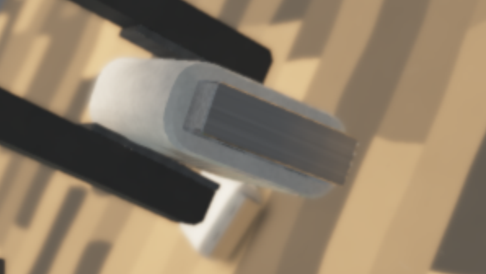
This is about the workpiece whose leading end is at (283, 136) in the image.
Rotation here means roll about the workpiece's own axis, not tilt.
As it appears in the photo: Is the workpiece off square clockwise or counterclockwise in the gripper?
counterclockwise
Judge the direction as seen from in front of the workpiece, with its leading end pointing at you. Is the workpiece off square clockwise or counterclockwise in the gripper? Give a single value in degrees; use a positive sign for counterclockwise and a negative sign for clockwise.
6
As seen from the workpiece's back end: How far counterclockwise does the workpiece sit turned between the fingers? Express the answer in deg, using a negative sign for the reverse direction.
-6
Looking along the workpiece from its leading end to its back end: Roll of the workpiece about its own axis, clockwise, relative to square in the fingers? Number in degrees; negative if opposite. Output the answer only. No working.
-6
